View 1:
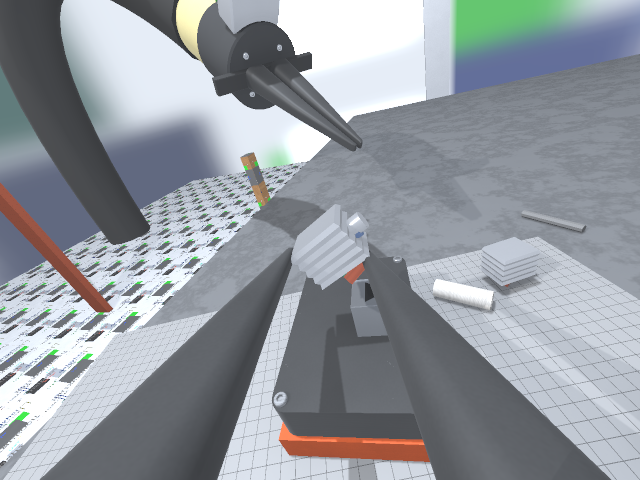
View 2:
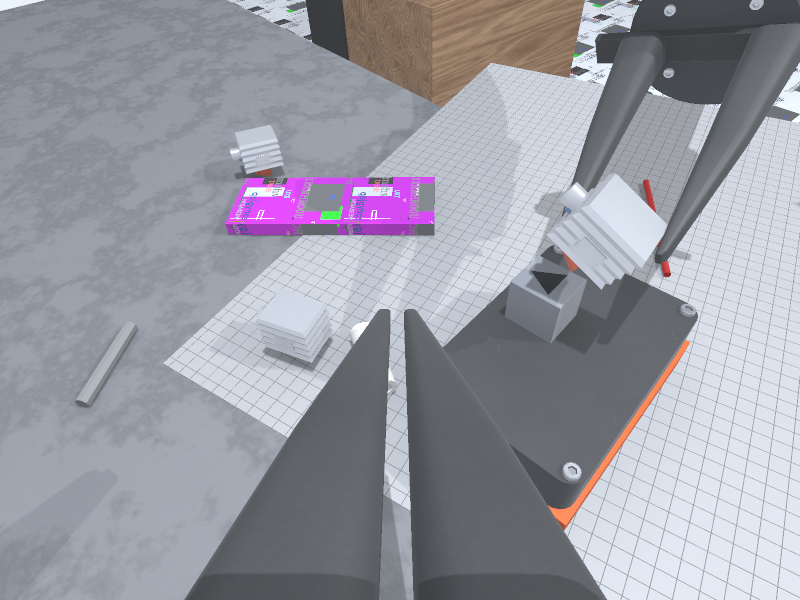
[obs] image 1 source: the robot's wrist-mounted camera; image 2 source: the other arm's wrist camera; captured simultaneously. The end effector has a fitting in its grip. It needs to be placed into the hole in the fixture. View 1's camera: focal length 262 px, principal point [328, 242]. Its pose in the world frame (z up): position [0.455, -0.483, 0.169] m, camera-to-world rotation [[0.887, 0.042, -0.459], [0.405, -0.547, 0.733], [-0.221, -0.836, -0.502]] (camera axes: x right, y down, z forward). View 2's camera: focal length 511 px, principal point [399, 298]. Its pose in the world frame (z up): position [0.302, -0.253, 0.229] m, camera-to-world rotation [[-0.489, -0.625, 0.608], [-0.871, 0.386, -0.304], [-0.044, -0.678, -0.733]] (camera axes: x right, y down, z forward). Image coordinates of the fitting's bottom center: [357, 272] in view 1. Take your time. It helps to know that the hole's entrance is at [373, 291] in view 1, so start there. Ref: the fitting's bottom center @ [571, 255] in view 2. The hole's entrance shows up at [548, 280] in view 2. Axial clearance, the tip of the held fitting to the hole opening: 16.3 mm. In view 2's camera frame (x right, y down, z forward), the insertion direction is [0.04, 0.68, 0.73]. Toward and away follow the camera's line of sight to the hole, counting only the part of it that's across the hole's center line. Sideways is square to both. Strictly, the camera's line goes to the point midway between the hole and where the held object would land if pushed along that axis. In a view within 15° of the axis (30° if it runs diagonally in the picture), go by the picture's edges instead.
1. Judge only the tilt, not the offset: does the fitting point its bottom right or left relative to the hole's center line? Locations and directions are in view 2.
left
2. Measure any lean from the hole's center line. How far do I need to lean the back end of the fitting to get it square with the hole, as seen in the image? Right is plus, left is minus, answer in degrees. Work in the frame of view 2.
-28°
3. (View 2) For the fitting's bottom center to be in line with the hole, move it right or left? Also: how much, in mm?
left, 6.5 mm
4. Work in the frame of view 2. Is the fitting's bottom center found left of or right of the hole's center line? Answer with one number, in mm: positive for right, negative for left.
6.5
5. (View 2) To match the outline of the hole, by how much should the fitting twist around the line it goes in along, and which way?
Clockwise, 5°.
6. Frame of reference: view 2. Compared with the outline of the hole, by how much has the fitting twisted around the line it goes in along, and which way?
Anticlockwise, 5°.
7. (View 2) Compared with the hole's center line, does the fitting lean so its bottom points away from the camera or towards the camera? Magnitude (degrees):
away, 12°
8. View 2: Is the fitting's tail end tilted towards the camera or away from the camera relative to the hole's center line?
towards
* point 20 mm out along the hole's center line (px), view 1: [368, 262]
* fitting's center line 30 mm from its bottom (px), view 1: [317, 234]
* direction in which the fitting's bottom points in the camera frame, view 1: [0.68, 0.65, 0.33]
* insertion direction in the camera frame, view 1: [0.22, 0.84, 0.50]
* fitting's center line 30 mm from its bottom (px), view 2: [624, 220]
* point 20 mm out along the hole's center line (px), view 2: [557, 245]
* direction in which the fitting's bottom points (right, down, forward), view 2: [-0.34, 0.35, 0.87]
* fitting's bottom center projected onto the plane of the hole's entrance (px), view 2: [564, 283]
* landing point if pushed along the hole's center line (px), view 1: [362, 295]
